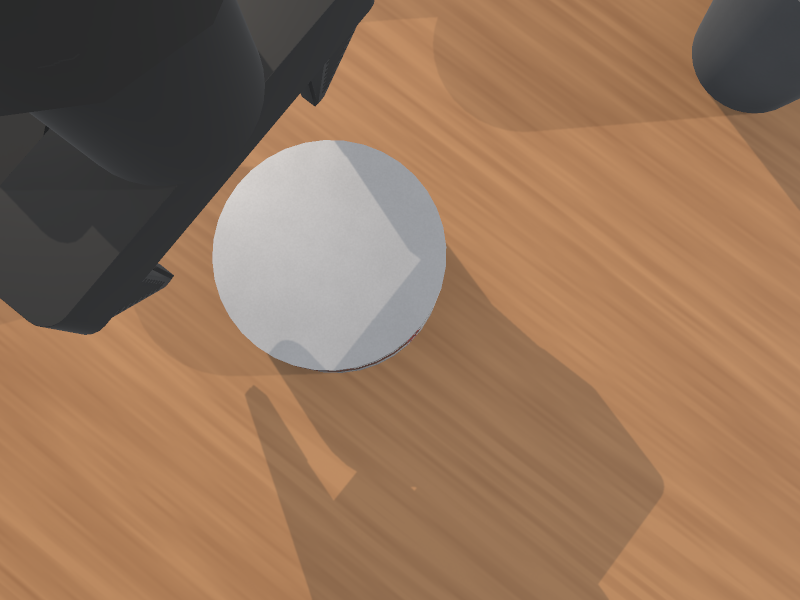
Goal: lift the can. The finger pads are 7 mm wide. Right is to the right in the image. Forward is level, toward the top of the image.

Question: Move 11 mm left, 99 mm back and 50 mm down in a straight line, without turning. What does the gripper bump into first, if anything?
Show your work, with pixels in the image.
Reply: Path of the gripper's tip: (238, 184) to (232, 447)
Height above the table: 34 mm to -16 mm
After 16 mm, a finger hits the can at (314, 143).
Answer: The can
